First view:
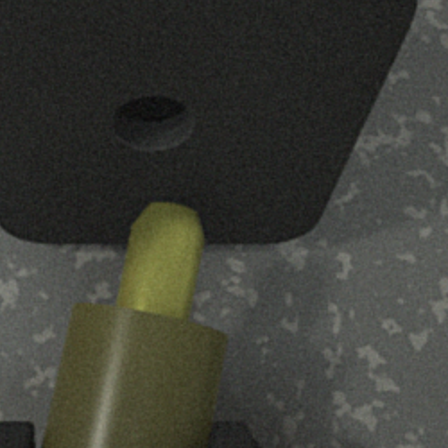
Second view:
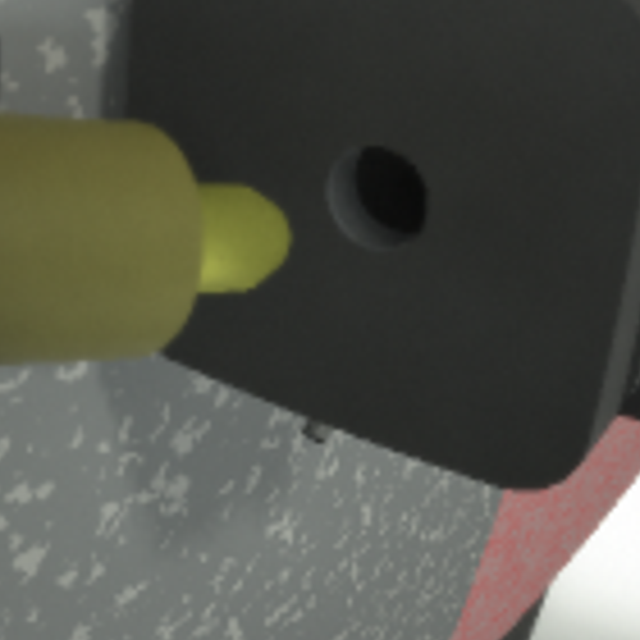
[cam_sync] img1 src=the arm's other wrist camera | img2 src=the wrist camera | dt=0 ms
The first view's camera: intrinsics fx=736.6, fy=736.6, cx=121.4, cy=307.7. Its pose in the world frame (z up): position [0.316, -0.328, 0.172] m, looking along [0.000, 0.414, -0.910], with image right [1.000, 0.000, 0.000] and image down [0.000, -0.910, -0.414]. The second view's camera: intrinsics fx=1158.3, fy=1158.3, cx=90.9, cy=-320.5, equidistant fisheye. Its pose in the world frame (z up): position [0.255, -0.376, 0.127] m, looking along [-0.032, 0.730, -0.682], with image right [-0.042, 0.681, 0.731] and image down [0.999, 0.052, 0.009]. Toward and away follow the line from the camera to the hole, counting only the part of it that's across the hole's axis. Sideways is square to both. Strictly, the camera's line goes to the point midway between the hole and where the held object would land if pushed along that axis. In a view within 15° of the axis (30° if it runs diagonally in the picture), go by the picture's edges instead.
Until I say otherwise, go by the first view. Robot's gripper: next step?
Swing the gripped workpiece's tail end 13.0° to the right and 16.7° nearer to the camera, pivoting on its tip. Shift the gripped workpiece 3.7 mm to the left and 9.9 mm nearer to the camera. Then push it straight in.
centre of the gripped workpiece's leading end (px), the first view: (173, 210)
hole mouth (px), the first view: (152, 125)
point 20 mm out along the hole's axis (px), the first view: (154, 212)
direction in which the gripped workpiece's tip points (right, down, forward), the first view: [0.21, -0.97, 0.12]
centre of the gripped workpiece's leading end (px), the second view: (265, 237)
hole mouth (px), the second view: (376, 198)
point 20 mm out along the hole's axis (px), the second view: (300, 244)
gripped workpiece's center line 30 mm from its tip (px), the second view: (81, 240)
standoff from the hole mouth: 13.6 mm
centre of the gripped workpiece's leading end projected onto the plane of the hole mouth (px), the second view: (317, 208)
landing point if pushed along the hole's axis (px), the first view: (171, 154)
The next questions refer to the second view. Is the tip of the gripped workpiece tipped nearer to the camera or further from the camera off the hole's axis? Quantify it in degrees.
nearer, 5.0°
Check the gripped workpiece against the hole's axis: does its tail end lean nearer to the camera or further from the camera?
further
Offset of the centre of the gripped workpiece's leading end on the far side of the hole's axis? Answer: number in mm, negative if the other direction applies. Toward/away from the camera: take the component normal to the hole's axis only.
10.1
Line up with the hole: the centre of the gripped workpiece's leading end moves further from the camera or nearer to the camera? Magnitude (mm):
nearer, 10.1 mm
